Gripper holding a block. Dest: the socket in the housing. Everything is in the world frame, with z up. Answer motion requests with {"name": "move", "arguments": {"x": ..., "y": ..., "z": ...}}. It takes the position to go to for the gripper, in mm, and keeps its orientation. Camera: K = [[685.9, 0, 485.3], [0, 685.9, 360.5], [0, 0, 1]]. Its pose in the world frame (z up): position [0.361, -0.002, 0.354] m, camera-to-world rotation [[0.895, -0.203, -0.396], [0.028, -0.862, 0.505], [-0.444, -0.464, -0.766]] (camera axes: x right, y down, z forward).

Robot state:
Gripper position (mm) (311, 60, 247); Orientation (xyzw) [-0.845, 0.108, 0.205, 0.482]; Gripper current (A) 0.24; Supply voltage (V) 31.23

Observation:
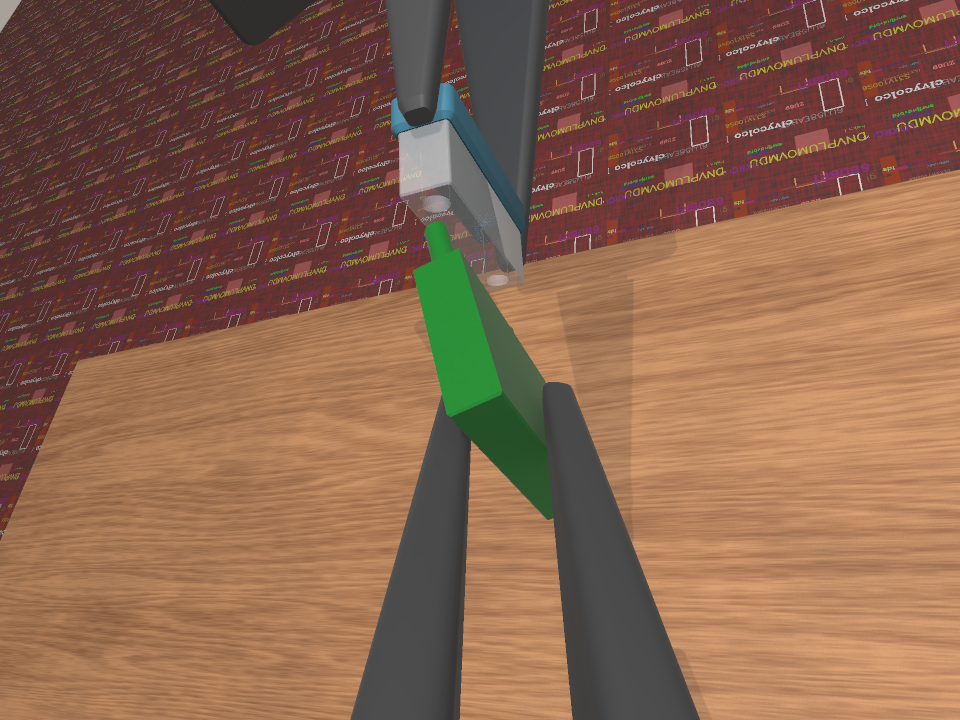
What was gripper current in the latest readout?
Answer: 0.24 A

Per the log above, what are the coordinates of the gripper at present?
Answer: (311, 60, 247)

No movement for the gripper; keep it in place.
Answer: {"name": "move", "arguments": {"x": 311, "y": 60, "z": 247}}

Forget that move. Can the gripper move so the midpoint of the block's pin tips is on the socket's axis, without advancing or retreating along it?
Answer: {"name": "move", "arguments": {"x": 311, "y": 60, "z": 247}}
